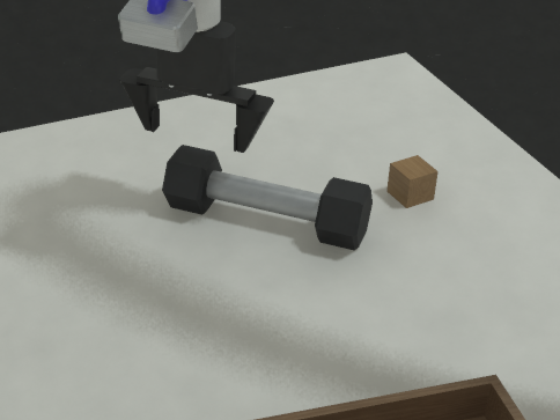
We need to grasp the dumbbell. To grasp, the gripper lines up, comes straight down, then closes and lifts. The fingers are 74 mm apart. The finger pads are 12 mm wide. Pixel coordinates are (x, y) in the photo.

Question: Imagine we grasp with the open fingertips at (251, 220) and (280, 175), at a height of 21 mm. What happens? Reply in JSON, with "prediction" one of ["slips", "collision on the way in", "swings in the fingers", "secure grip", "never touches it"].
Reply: {"prediction": "secure grip"}
